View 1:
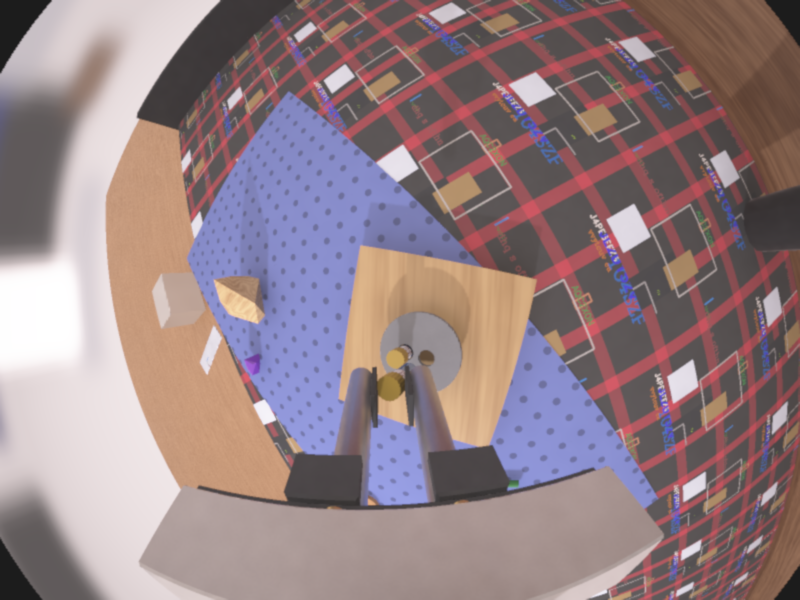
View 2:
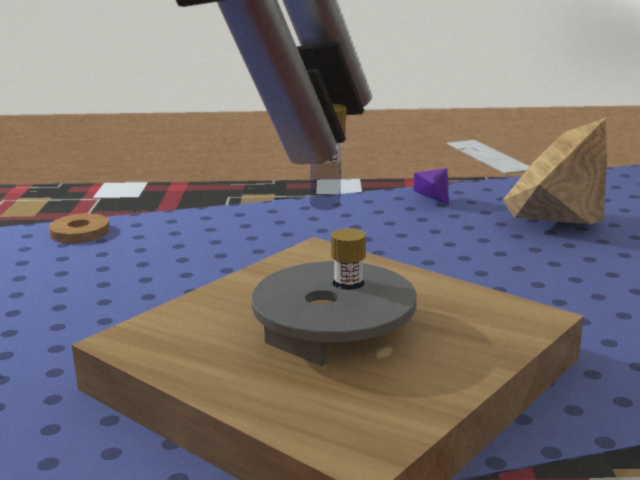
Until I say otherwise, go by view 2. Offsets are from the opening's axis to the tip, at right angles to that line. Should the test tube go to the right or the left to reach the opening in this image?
The left
